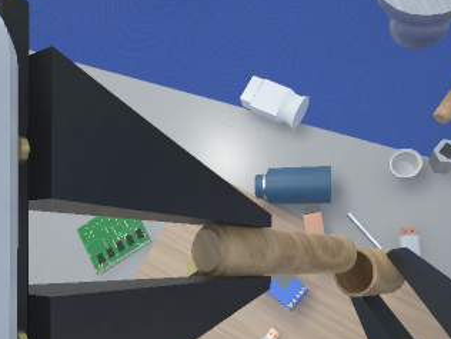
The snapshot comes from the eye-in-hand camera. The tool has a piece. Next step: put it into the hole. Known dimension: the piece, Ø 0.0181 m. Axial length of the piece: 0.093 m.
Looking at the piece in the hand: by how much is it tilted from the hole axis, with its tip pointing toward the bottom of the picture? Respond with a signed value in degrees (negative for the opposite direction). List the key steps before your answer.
Tip at (341, 254)
50 mm back along its center line: (281, 252)
If it were straight, that would be at (274, 253)
The difference has a component of 0.4 px toward the top of the picture
At about 2.45 px/mm, that's 0.4 / 2.45 = 0.2 mm
Its tail end leans asin(0.2 / 50) = 0° that way
Answer: 0
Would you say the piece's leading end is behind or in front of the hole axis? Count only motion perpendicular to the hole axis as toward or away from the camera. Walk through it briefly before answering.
Tip at (341, 254), hole at (353, 272)
Gap along the axis ≈ 1.1 mm
Pushed straight in, it lands at (342, 254)
Its miss has a component of 10.7 px away from the viewer
Scale that way ≈ 1.81 px/mm
Offset = 10.7 / 1.81 = 5.9 mm
Answer: Behind
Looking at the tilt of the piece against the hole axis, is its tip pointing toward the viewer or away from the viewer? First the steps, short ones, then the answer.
Tip at (341, 254)
50 mm back along its center line: (281, 252)
If it were straight, that would be at (274, 253)
The difference has a component of 6.3 px toward the viewer
At about 1.87 px/mm, that's 6.3 / 1.87 = 3.4 mm
Its tail end leans asin(3.4 / 50) = 4° that way, so its tip points away from the viewer
Answer: Away
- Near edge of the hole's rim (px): (373, 272)
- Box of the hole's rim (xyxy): [335, 250, 373, 293]
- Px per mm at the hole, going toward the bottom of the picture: 2.1
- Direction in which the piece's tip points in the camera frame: [0.67, 0.00, 0.74]
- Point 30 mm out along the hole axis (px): (317, 273)
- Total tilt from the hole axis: 4°
